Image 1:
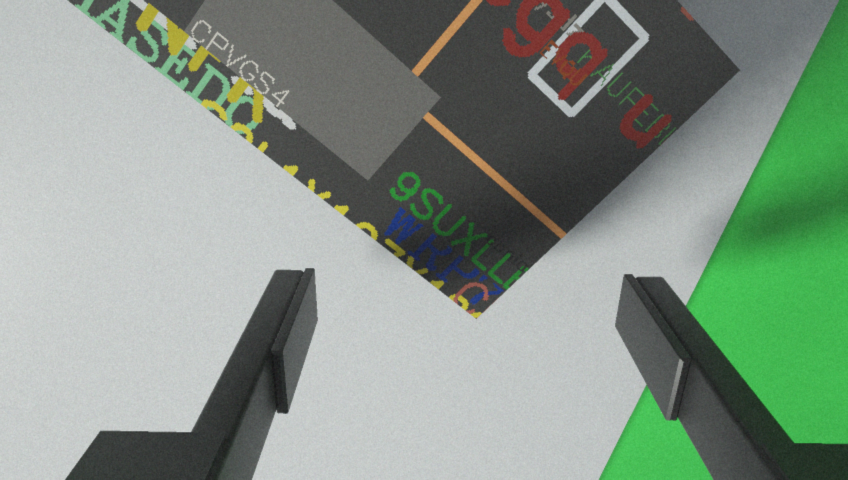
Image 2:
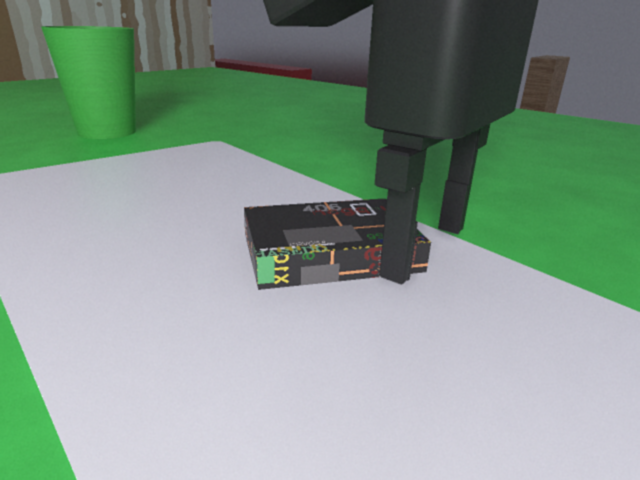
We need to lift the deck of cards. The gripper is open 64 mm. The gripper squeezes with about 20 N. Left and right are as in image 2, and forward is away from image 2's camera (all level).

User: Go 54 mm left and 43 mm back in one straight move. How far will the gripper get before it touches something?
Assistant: About 21 mm
